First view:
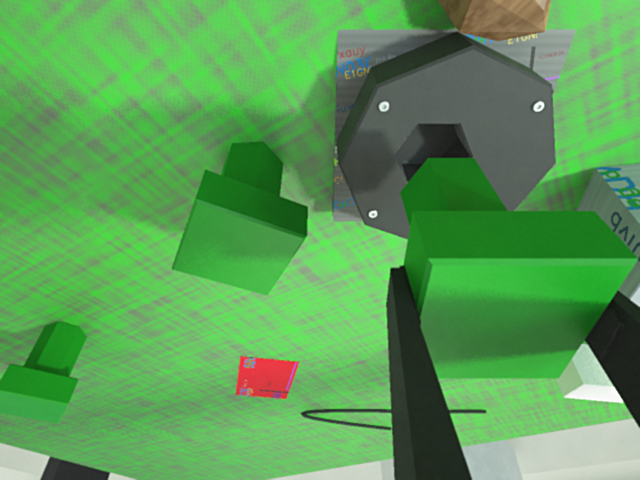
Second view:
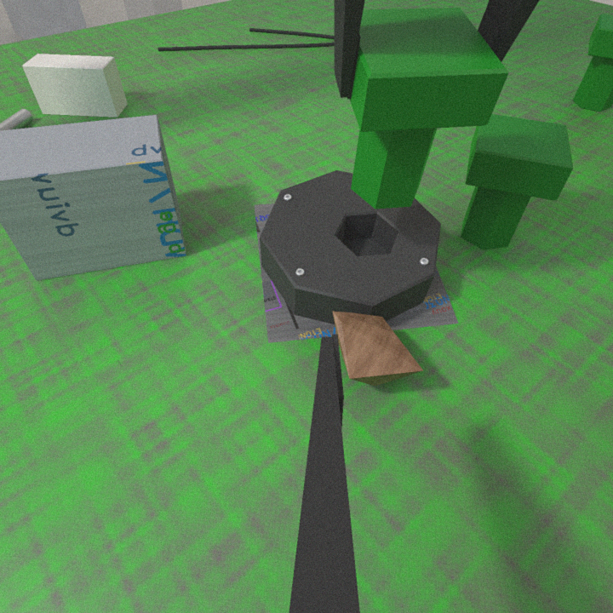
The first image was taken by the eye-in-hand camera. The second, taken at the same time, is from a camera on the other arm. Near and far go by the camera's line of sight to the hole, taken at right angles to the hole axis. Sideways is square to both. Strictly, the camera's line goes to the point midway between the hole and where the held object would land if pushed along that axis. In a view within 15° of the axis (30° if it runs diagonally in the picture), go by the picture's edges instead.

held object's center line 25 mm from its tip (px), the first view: (461, 233)

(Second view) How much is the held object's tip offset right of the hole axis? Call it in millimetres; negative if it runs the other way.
3.4
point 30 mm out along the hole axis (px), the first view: (449, 194)
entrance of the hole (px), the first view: (432, 156)
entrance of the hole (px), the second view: (367, 232)
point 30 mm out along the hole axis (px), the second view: (377, 186)
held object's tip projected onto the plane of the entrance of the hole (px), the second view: (374, 234)
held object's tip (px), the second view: (385, 187)

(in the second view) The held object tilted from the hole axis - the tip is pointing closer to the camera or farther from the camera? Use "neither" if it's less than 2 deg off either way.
neither
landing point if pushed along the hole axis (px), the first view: (426, 153)
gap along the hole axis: 30.4 mm

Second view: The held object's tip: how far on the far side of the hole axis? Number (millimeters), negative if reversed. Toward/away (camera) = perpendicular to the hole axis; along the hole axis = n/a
-0.5

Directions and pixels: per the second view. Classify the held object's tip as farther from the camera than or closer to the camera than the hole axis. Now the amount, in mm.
0.5 mm closer
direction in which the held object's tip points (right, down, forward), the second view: [-0.03, 0.57, 0.82]
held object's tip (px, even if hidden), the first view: (443, 191)

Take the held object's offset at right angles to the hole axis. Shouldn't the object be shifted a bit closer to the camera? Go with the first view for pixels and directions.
No
